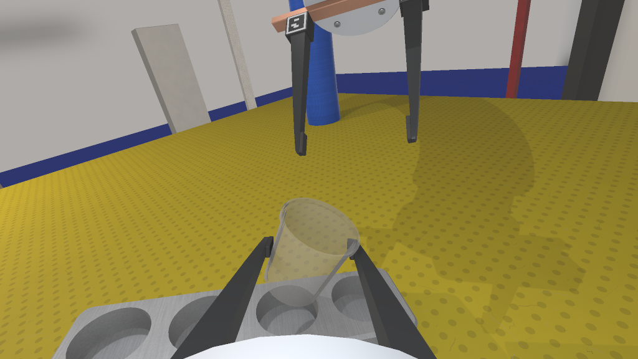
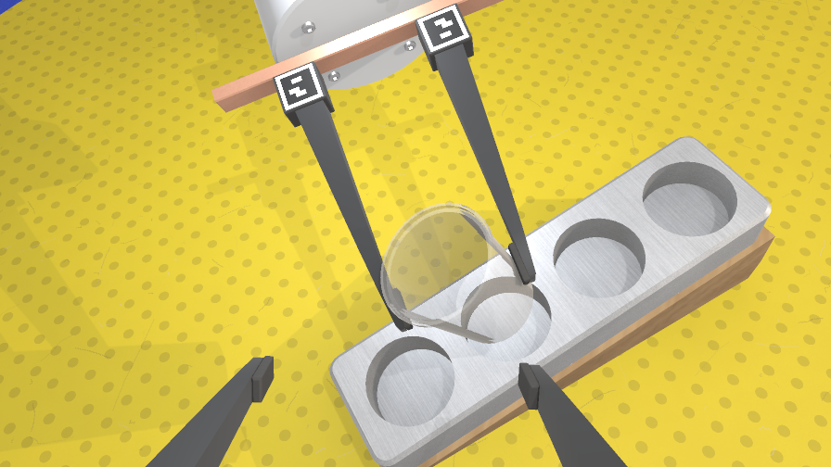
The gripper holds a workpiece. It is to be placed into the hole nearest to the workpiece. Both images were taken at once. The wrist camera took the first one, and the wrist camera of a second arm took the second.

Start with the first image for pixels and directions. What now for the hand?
Swing the workpiece's rear end 19.6 degrees left and 6.0 degrees away from the camera, pivoting on its leading end. Shift the workpiece 3 mm left. Then push it straight in.
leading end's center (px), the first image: (292,280)
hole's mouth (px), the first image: (287,308)
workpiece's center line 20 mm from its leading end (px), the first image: (305,255)
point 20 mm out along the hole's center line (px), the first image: (287,281)
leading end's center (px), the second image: (492,300)
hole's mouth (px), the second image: (505,317)
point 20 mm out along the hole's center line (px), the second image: (500,297)
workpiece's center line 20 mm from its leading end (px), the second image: (466,283)
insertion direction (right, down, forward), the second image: [0.22, 0.48, 0.85]
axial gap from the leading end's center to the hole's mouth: 20 mm
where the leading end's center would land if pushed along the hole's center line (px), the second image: (498,320)
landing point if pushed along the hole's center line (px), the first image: (292,307)
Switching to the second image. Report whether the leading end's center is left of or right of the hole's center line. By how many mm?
3 mm left
